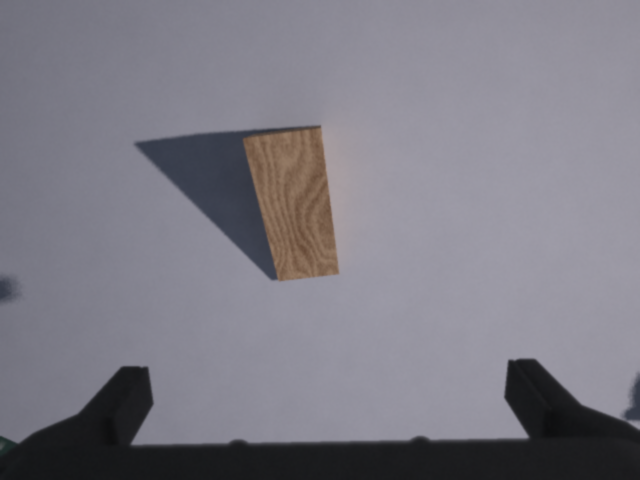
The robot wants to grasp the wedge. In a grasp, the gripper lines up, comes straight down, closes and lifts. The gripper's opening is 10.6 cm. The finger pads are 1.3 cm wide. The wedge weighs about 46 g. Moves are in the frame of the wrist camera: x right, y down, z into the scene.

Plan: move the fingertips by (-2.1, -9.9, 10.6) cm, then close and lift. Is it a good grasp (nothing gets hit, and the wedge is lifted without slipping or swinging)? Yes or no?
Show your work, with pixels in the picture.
Open fingertips: (187, 137) and (384, 132)
Their height above the table: 1.5 cm
Way in: clear.
The fingers overlap it by 2.7 cm from their tips.
Width at the pads: 3.8 cm
Once gripped, the pads press on it head-on.
Weight: about 46 g
Center of mass: (294, 188), 3.0 cm horizontally from the middle of where it's gripped
The pads can hold that.
Answer: Yes

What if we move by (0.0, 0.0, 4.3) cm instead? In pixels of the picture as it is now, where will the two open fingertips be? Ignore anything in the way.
(192, 349) and (460, 344)

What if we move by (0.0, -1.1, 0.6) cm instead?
(159, 344) and (496, 338)

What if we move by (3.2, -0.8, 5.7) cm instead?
(276, 323) and (525, 318)

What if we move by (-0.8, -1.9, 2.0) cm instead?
(150, 311) and (458, 305)
